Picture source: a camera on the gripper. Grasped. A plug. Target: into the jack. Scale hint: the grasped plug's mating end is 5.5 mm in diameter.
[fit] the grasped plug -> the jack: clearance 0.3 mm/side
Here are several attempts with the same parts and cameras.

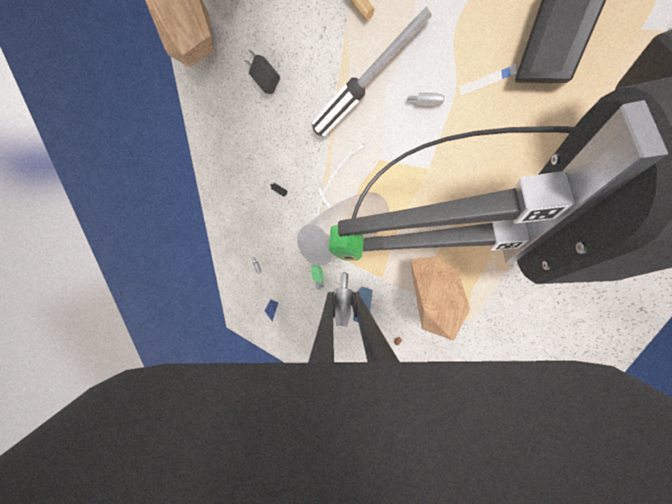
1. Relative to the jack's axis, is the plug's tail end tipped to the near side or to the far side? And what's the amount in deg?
2° to the near side
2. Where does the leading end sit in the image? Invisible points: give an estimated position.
(344, 272)
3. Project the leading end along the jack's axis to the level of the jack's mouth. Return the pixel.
(345, 259)

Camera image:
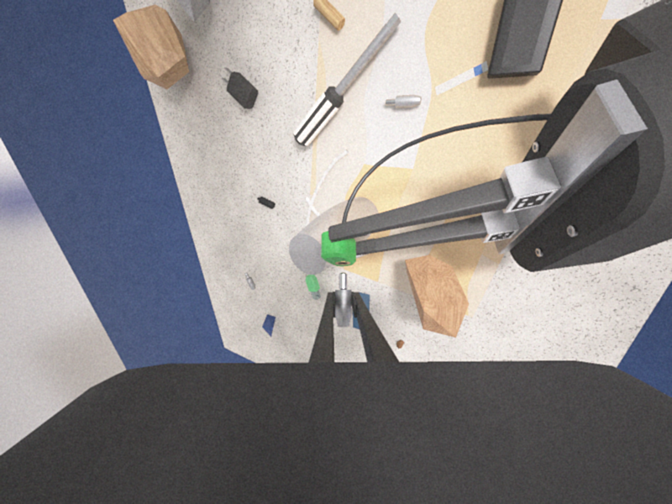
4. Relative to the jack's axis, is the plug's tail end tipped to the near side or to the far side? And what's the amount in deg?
7° to the far side
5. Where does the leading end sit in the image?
(343, 272)
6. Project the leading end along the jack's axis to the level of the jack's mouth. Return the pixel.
(343, 265)

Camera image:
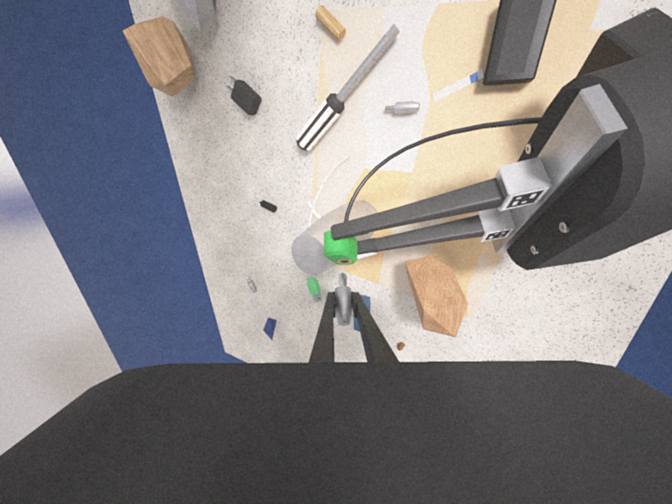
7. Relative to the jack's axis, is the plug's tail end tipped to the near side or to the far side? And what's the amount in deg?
12° to the near side
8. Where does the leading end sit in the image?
(342, 273)
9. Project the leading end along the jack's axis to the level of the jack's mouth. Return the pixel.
(342, 264)

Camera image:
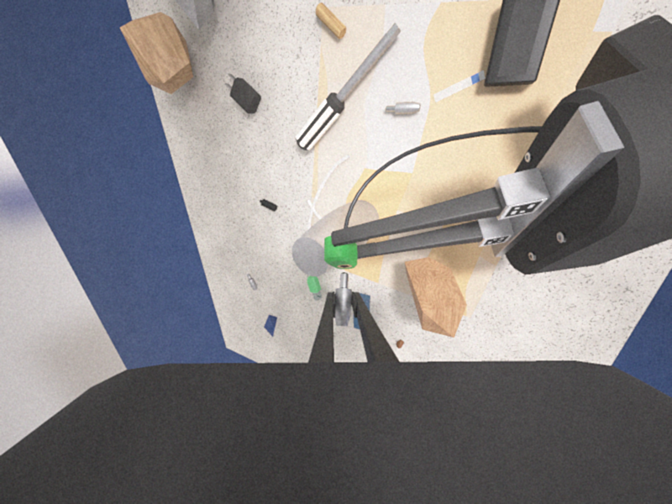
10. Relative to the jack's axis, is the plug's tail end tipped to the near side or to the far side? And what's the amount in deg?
1° to the near side
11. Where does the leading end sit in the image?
(344, 272)
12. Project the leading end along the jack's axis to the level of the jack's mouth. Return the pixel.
(344, 266)

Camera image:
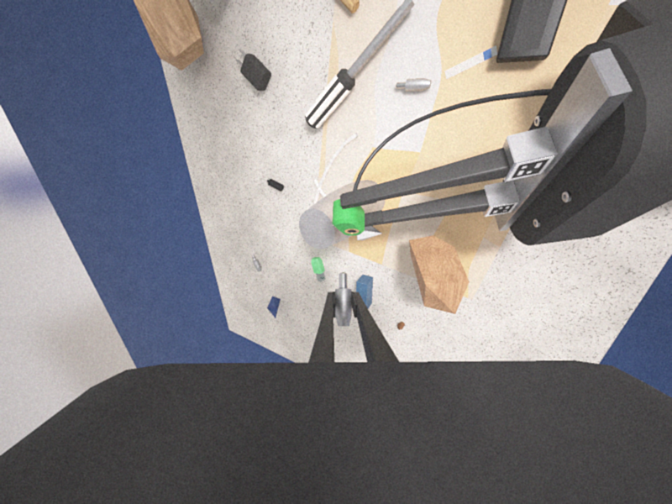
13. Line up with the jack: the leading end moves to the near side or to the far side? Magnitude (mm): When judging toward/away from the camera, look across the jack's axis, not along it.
2.7 mm to the near side
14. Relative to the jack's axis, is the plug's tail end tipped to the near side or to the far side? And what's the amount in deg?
1° to the near side
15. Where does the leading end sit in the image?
(343, 272)
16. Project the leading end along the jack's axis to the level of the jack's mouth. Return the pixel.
(343, 232)

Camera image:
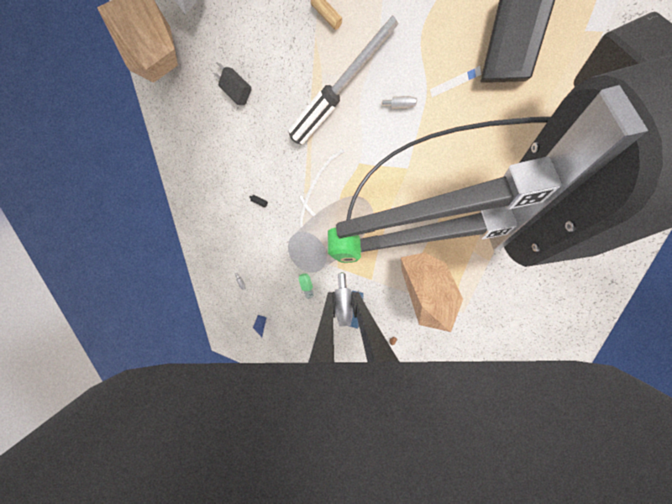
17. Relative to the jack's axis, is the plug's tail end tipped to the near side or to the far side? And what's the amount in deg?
0°
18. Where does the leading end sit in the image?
(341, 272)
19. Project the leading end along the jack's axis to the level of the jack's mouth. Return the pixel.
(341, 262)
